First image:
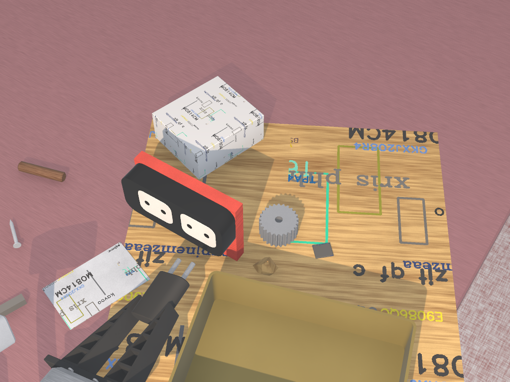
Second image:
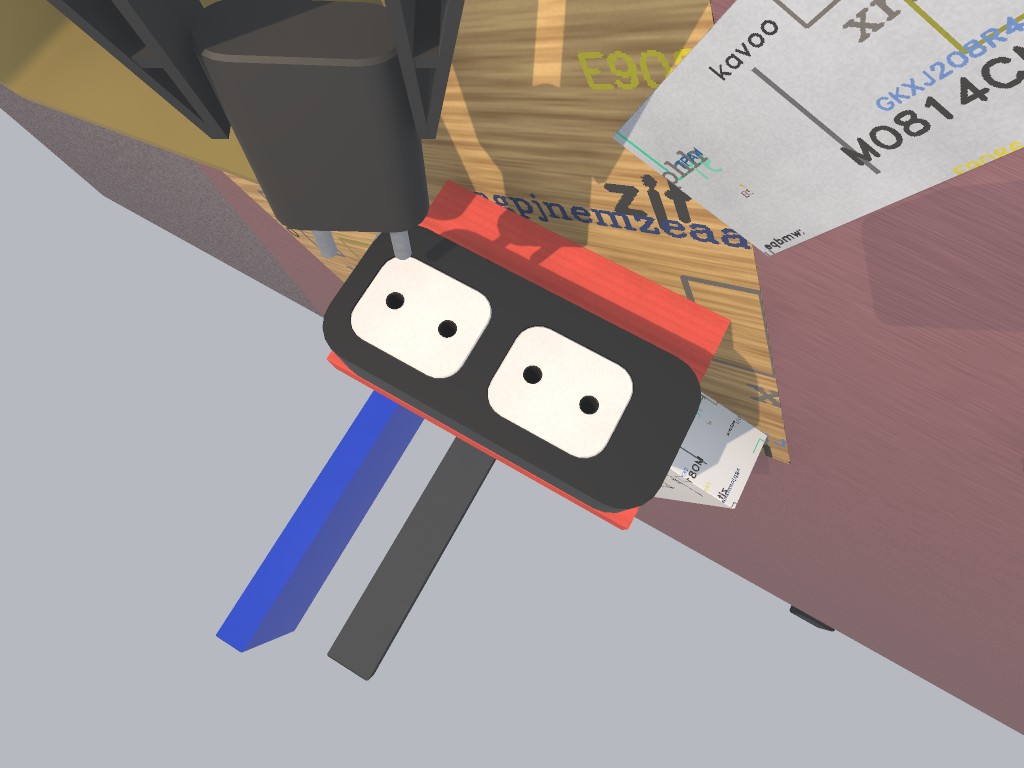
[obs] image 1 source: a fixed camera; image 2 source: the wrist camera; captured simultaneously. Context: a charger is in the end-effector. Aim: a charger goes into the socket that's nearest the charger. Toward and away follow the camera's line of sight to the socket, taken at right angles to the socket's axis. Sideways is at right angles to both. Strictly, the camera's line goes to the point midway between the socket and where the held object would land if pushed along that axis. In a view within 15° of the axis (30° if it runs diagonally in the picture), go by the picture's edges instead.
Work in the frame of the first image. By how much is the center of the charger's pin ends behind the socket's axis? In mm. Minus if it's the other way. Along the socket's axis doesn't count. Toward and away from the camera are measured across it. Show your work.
The first image: tip at (186, 261), socket at (197, 231)
The second image: tip at (366, 253), socket at (421, 314)
Let g be the gap along the axis, d the offset away from the first image's camera, and s the offset to the right in the first image
s ≈ 9.5 mm
In the first image it looks 26.3 mm out along the axis: 0.9 g + 0.43 d = 26.3
In the second image it looks -7.2 mm across the axis (right is positive): 0.97 d - 0.24 s = -7.2
Solving: g = 31.6 mm, d = -5.1 mm
So: -5.1

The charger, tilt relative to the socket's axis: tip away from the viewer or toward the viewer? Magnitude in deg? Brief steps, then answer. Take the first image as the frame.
If it were straight, the charger would be seen about 67° from end-on
It's seen about 74° from end-on
Its back end leans 74 - 67 = 7° away from the viewer, so its tip points toward the viewer
So: toward, 7°

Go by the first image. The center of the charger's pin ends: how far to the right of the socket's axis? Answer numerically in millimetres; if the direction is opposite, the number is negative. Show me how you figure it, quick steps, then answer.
Tip at (186, 261), socket at (197, 231)
Gap along the axis ≈ 31.7 mm
Pushed straight in, it lands at (207, 235)
Its miss has a component of 10.5 px to the right
Scale that way ≈ 1.11 px/mm
Offset = 10.5 / 1.11 = 9.5 mm
So: 9.5

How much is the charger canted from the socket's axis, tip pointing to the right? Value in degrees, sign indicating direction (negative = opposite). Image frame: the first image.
-5

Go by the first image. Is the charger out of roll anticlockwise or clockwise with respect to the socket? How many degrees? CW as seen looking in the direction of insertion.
anticlockwise, 29°
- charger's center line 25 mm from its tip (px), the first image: (170, 284)
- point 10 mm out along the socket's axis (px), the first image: (191, 238)
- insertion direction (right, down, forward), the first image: [0.55, -0.66, 0.51]
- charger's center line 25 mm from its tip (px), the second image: (346, 186)
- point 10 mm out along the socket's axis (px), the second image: (416, 302)
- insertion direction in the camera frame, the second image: [0.00, 0.28, 0.96]
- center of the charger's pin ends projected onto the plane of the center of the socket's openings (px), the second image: (390, 300)

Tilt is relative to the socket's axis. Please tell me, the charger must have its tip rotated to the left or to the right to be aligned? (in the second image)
To the right.
